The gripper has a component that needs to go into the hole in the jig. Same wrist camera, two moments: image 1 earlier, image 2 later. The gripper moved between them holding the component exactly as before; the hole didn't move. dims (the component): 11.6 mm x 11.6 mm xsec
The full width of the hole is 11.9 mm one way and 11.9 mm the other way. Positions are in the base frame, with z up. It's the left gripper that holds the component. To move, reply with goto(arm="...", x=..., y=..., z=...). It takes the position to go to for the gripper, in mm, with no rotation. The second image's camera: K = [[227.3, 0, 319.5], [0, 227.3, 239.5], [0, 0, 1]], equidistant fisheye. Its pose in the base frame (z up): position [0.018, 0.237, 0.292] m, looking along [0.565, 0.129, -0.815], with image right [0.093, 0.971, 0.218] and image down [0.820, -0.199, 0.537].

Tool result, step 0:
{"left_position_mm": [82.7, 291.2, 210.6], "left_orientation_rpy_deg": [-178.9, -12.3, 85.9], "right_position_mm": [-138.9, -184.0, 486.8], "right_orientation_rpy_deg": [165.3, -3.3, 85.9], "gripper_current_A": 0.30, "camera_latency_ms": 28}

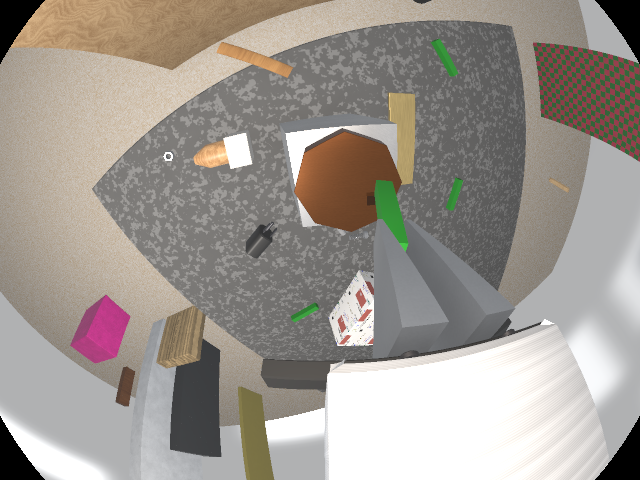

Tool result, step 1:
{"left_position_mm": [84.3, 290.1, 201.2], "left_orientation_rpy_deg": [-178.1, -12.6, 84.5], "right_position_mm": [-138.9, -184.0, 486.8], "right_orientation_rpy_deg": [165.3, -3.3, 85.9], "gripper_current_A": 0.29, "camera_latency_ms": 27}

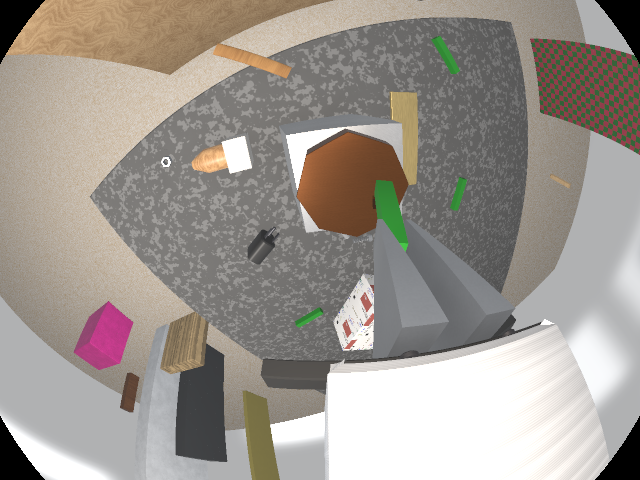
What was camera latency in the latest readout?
27 ms

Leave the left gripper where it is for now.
goto(arm="left", x=84.3, y=290.1, z=201.2)

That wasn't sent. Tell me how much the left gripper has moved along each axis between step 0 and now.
[1.6, -1.1, -9.4]

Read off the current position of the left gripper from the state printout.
[84.3, 290.1, 201.2]
